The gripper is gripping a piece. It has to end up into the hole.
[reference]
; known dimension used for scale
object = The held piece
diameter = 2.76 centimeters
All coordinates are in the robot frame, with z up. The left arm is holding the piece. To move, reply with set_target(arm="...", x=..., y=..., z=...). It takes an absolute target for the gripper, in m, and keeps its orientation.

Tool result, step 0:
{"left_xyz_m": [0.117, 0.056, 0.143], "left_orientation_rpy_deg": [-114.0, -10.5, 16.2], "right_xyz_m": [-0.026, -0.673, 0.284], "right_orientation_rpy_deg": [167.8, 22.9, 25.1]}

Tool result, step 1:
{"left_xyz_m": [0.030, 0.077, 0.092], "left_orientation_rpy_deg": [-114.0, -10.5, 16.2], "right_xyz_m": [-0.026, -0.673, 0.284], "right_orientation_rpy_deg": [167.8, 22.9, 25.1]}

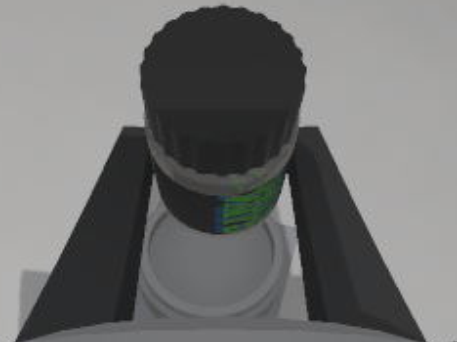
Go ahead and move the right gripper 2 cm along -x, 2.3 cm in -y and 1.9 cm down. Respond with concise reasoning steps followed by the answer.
Now at [-0.026, -0.673, 0.284]
Move by [-0.020, -0.023, -0.019]
x: -0.026 - 0.020 = -0.046
y: -0.673 - 0.023 = -0.696
z: 0.284 - 0.019 = 0.265
=> set_target(arm="right", x=-0.046, y=-0.696, z=0.265)
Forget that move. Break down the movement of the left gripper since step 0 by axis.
[-0.087, 0.021, -0.051]
